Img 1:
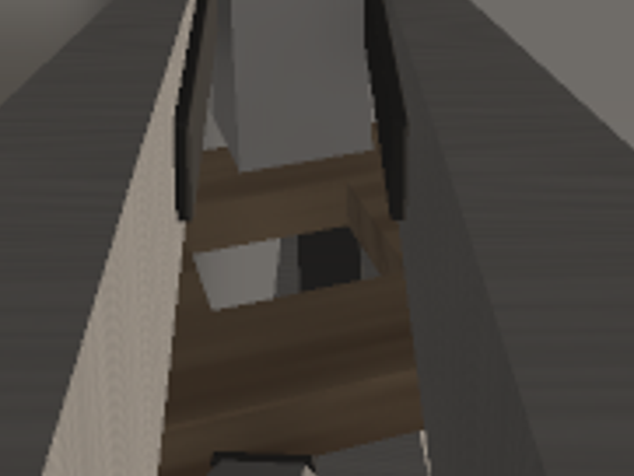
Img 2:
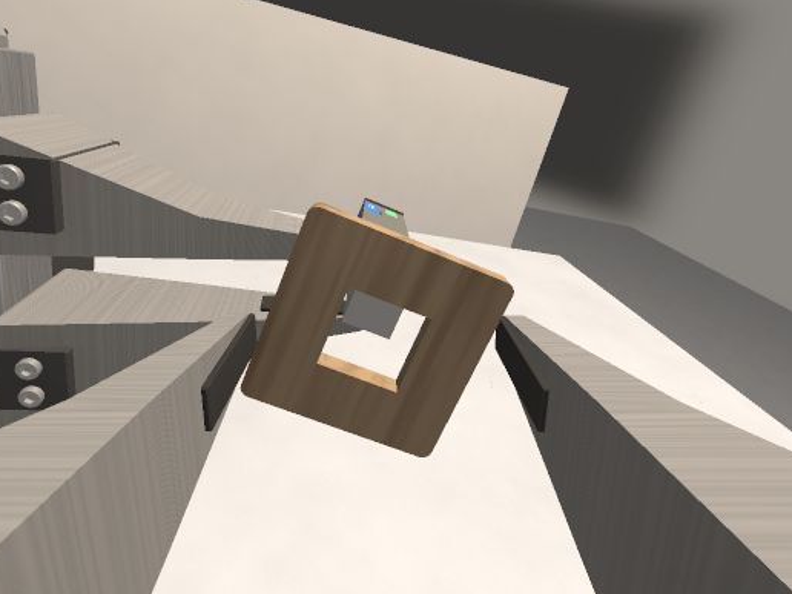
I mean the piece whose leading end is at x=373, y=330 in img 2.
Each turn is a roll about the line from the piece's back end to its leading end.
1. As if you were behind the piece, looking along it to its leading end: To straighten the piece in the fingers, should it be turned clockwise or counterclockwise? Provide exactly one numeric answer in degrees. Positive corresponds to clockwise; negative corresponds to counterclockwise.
-22

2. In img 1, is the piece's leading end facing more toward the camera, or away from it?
toward
